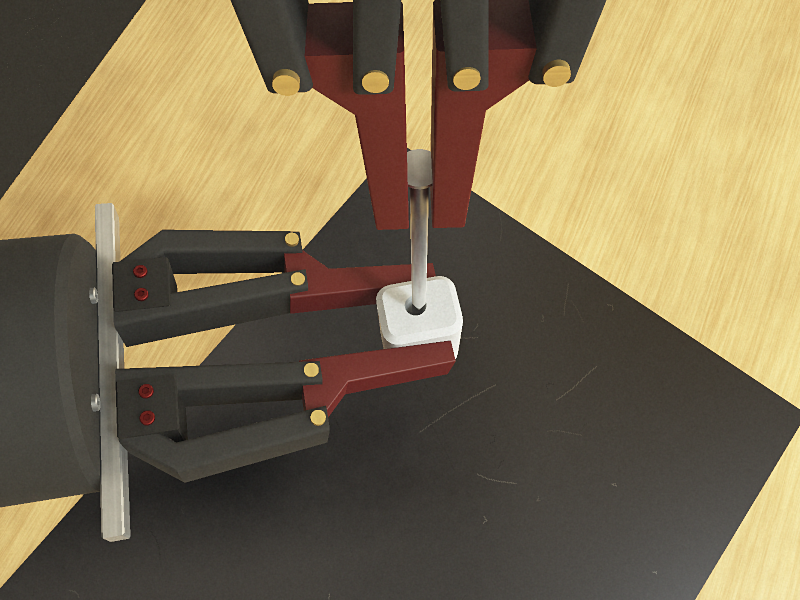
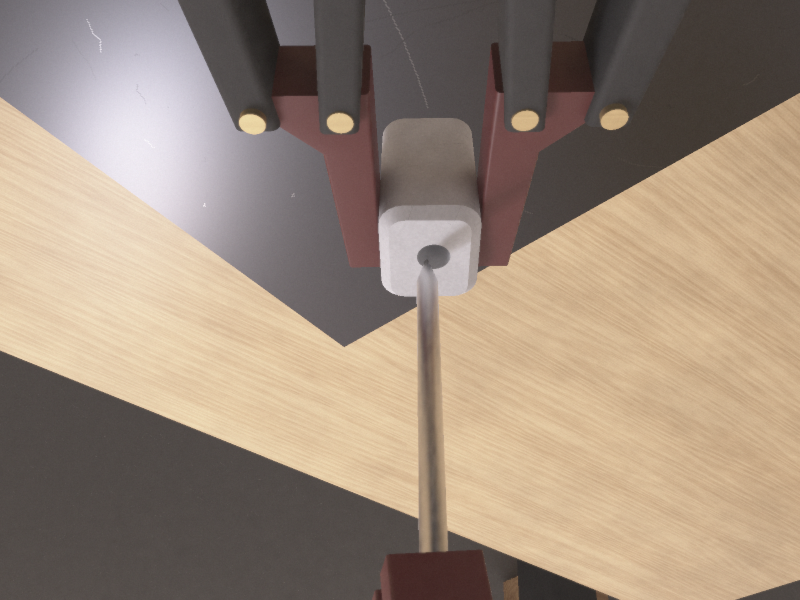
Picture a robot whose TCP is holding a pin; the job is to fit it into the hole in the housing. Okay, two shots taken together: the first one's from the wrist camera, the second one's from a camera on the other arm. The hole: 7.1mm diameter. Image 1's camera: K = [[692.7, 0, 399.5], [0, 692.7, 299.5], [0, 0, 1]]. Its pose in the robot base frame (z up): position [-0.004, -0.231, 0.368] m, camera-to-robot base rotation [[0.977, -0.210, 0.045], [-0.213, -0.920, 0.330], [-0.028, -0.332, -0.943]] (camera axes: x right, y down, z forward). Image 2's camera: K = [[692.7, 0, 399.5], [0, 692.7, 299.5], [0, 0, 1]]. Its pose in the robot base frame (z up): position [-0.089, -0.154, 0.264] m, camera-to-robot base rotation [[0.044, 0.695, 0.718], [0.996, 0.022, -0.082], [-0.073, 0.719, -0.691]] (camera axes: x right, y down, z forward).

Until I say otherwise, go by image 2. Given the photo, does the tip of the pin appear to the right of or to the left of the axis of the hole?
left
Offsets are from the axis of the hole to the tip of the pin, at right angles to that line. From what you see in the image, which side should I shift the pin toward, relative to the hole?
The right
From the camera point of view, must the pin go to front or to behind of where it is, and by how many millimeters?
To front, 1 mm
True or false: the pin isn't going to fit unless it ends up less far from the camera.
True
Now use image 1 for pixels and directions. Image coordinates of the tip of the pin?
[418, 308]
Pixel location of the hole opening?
[415, 305]
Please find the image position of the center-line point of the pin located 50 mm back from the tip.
[419, 234]
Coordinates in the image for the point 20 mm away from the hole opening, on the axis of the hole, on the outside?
[415, 279]
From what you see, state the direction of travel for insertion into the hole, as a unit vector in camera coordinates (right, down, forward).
[0.02, 0.39, 0.92]
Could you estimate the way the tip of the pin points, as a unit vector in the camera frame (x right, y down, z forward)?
[0.02, 0.39, 0.92]
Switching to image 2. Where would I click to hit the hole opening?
[433, 257]
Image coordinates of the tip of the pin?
[426, 260]
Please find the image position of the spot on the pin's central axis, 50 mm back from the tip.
[431, 472]
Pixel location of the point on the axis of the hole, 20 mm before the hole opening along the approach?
[436, 328]
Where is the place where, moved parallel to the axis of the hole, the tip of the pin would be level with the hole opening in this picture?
[426, 259]
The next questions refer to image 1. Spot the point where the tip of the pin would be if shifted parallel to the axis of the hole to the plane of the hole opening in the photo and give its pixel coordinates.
[418, 309]
